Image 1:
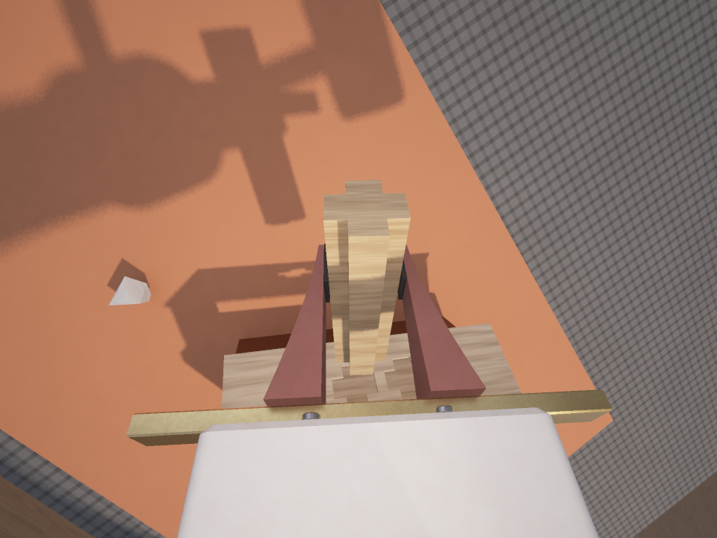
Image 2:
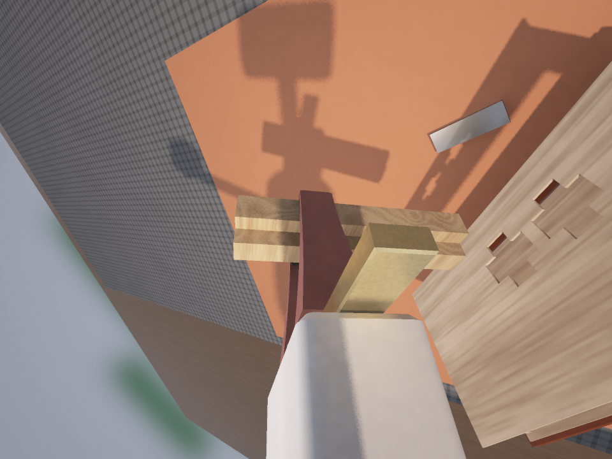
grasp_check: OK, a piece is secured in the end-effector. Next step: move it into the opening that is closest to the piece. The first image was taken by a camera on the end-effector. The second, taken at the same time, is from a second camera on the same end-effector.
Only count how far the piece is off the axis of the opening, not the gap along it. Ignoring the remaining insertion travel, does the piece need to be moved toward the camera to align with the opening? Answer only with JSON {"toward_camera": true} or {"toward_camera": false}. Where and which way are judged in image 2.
{"toward_camera": true}

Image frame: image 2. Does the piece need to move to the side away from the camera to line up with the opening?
No

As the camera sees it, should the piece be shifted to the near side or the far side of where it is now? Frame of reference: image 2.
the near side

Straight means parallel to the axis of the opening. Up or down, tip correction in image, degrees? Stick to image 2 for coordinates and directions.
Down 2°

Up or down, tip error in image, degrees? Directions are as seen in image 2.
Up 2°

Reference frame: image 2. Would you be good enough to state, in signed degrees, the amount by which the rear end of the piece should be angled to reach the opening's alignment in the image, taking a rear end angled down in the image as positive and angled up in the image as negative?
-2°

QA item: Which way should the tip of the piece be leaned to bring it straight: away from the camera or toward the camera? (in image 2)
The tip should be leaned 6° away from the camera.

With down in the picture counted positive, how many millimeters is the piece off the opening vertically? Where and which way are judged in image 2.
-5.5 mm

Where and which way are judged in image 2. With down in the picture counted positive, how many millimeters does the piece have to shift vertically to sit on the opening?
5.5 mm

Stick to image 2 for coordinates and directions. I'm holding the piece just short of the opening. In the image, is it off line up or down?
up

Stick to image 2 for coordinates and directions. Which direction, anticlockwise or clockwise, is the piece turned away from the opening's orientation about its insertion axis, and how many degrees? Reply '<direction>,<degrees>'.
clockwise,8
